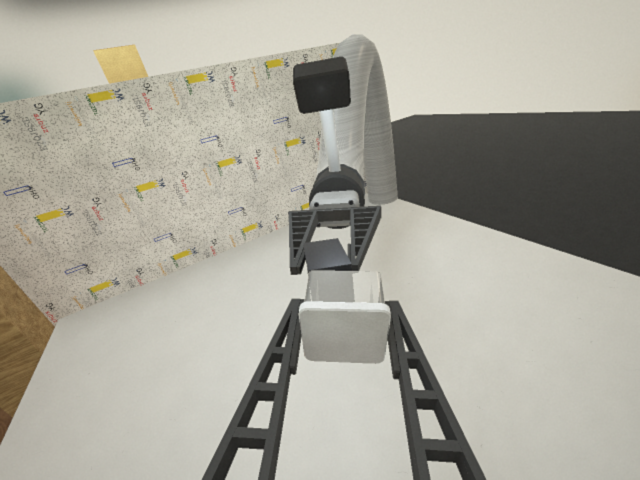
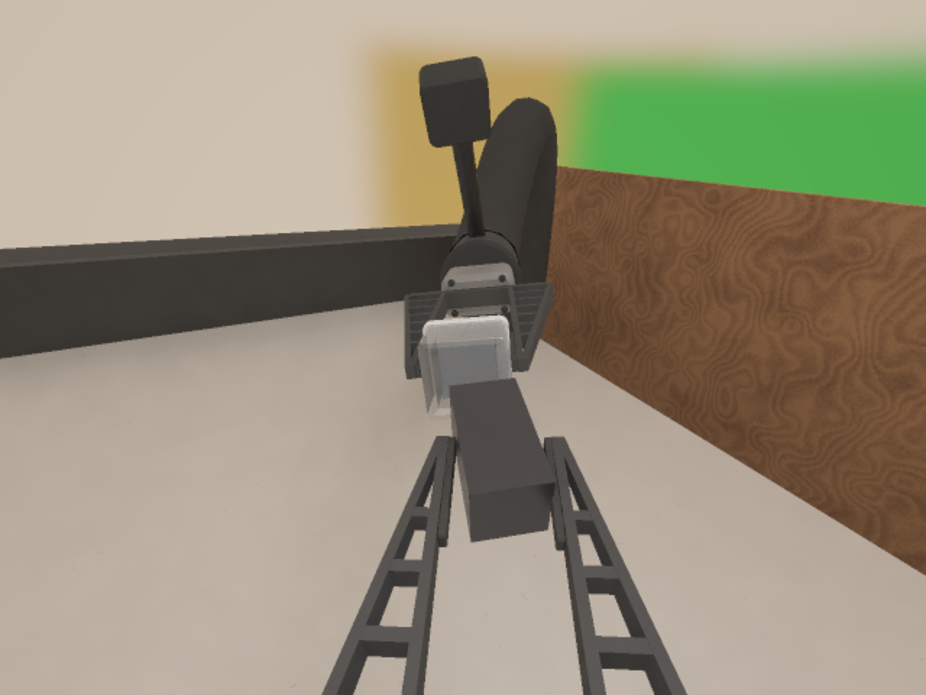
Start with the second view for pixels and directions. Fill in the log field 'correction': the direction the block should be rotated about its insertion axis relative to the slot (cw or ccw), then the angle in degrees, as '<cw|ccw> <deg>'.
ccw 4
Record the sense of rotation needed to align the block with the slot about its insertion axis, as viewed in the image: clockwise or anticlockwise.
anticlockwise
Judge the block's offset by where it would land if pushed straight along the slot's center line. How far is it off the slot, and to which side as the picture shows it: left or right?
7.4 mm to the right
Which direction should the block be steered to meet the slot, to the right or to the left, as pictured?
It should be steered to the left.
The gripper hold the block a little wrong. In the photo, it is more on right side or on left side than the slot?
Right side
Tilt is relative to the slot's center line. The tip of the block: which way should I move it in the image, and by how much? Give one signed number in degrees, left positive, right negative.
-14°
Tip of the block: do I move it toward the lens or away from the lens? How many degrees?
Away from the lens, 14°
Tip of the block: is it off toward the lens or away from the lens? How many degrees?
Toward the lens, 14°
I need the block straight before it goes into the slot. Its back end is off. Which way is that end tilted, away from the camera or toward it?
Away from the camera.
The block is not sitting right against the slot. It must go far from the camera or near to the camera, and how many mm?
Near to the camera, by 3.7 mm.
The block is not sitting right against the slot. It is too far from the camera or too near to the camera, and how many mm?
Too far from the camera, by 3.7 mm.
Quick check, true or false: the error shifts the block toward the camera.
False
